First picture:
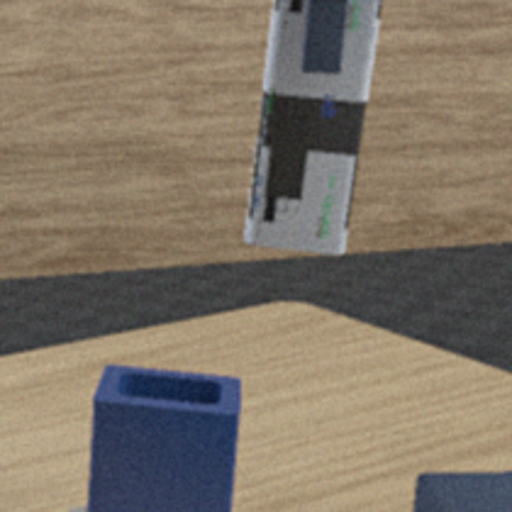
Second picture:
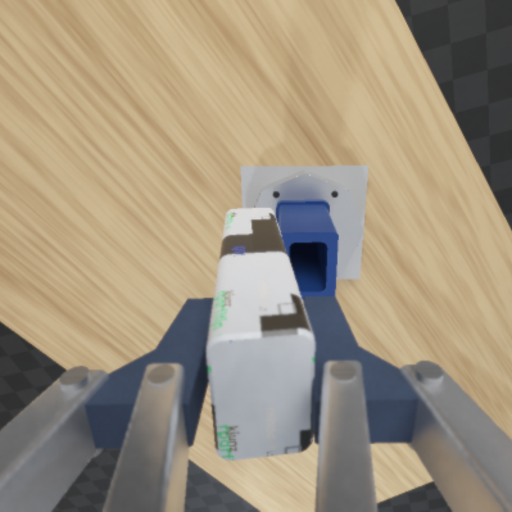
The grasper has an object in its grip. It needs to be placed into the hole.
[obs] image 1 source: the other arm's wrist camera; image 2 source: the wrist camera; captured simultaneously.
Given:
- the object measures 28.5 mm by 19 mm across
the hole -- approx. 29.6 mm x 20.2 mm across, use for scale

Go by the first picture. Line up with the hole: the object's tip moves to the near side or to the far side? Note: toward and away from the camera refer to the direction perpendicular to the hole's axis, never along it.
near side

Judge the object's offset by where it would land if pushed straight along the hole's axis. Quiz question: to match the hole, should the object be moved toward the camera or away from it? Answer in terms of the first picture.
Toward it

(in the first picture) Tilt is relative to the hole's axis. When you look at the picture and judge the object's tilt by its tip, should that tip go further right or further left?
The tip should go further right.

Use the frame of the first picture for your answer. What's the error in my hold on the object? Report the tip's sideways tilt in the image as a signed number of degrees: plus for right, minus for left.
-2°

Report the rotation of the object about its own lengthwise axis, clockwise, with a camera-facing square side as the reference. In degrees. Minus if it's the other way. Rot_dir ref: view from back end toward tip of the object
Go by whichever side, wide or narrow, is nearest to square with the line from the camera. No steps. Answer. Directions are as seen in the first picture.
-4

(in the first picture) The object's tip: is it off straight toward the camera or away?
Away, by 6°.

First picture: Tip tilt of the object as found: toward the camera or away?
As found, the tip is tilted 6° away from the camera.

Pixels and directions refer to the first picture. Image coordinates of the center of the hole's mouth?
[169, 388]

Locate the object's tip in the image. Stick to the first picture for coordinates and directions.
[293, 241]

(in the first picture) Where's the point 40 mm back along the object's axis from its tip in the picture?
[311, 109]

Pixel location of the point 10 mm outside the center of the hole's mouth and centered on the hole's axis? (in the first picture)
[172, 354]

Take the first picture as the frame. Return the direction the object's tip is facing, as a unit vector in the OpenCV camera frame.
[-0.06, 0.95, 0.32]

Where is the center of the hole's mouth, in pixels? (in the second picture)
[308, 267]

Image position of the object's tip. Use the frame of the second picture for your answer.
[251, 242]

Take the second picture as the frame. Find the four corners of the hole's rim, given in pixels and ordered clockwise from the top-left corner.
[289, 242], [327, 242], [325, 291], [289, 292]

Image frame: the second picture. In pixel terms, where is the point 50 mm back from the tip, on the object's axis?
[256, 309]

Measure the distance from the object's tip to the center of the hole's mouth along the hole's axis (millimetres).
40.1 mm

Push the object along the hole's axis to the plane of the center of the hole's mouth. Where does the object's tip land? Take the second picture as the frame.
[257, 211]

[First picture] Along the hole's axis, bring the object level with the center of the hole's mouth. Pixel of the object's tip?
[281, 369]
